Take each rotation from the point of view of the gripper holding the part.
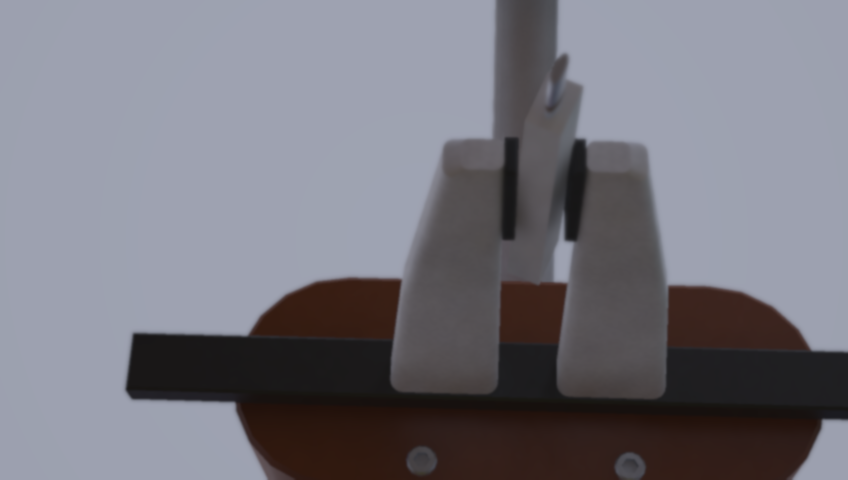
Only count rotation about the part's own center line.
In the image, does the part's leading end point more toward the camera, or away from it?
Toward
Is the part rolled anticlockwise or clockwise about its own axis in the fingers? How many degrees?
Anticlockwise, 22°
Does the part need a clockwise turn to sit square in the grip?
Yes
